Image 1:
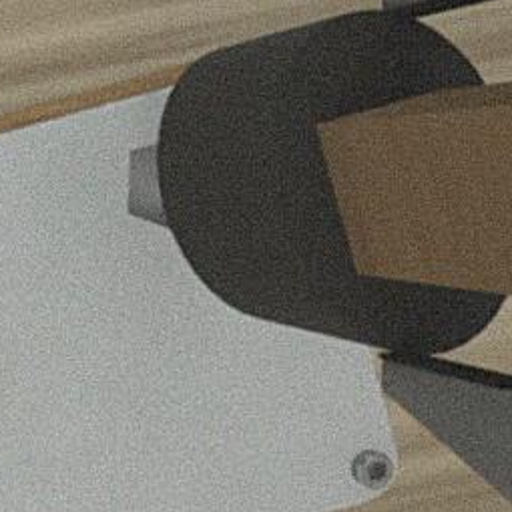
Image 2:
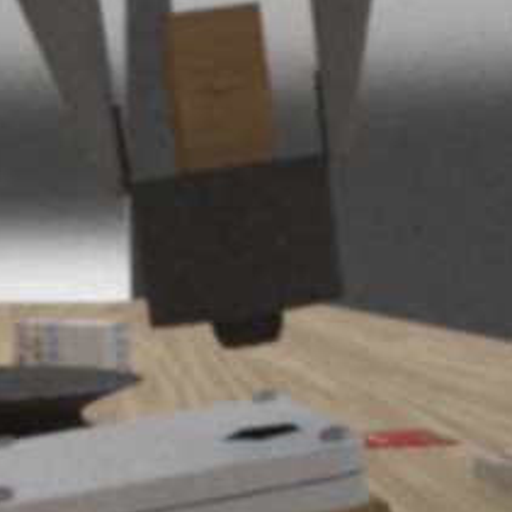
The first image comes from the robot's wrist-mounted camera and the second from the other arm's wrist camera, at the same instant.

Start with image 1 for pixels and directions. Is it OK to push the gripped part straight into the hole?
Yes. It's lined up and straight, so guide it straight in.
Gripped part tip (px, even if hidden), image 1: x=231, y=183
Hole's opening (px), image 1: x=171, y=183
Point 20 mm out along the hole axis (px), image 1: x=238, y=183
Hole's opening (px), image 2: x=263, y=432
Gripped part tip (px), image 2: x=251, y=344
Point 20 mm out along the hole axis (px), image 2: x=250, y=334
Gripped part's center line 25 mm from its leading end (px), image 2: x=234, y=216
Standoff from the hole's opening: 17.9 mm
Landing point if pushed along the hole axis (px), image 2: x=263, y=432
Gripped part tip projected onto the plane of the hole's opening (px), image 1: x=172, y=183
